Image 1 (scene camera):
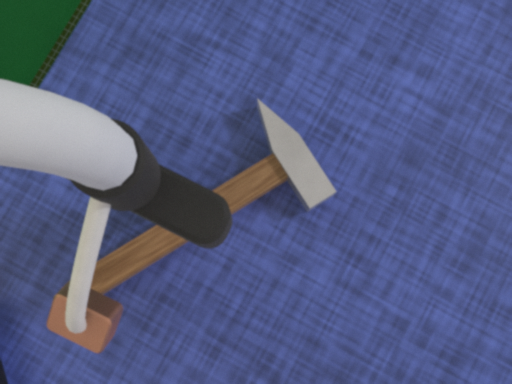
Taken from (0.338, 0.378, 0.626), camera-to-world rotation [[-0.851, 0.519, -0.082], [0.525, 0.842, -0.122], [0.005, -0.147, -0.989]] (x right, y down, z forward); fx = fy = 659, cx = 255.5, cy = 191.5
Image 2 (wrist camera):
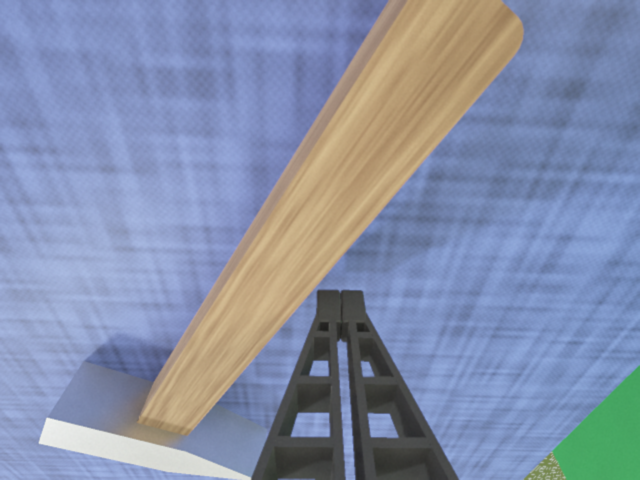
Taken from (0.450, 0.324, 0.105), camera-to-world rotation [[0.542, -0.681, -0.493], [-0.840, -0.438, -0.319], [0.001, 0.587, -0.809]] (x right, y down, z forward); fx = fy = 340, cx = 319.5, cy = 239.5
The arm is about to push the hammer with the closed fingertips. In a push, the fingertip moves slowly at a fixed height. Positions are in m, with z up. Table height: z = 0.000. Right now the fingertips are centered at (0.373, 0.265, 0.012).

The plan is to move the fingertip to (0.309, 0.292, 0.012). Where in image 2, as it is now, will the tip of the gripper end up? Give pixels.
(211, 359)

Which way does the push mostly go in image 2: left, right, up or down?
left

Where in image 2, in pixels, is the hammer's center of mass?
(160, 413)

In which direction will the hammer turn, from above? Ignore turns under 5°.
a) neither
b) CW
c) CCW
c

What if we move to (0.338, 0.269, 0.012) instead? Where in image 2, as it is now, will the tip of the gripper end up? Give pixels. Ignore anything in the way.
(285, 342)

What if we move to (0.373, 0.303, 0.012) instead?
(250, 258)

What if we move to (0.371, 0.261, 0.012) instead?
(346, 305)

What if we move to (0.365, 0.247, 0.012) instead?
(364, 326)

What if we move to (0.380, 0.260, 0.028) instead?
(366, 327)

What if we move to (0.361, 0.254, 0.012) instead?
(346, 326)
